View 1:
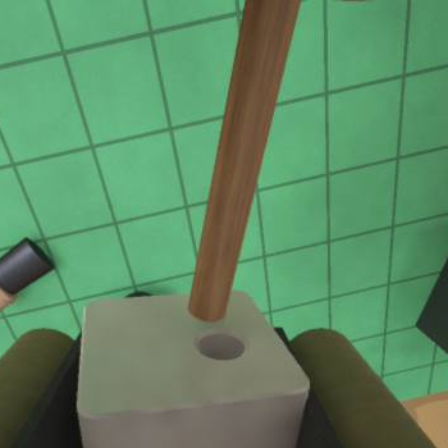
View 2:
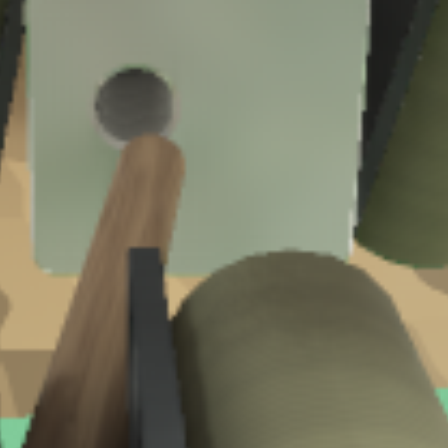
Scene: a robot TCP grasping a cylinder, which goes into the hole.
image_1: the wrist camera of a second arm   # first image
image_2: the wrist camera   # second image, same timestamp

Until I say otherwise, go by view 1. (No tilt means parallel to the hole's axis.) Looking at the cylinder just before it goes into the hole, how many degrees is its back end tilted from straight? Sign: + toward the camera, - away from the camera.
-2°
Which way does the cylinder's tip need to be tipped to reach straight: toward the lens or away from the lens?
Away from the lens, by 2°.
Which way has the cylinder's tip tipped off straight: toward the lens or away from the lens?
Toward the lens, by 2°.
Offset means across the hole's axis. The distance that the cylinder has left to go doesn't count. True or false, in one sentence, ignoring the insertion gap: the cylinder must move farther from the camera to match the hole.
False, it must not move farther from the camera.
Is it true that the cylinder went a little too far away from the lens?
Yes
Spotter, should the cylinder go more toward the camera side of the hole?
Yes
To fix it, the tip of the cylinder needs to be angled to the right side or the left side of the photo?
It needs to be angled to the right side.
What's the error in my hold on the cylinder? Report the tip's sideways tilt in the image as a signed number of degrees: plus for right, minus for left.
-8°
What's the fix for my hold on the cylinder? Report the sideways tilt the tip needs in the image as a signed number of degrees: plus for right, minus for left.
8°
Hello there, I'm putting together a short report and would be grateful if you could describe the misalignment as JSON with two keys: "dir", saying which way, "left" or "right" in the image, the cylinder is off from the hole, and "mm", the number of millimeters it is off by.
{"dir": "left", "mm": 2.1}
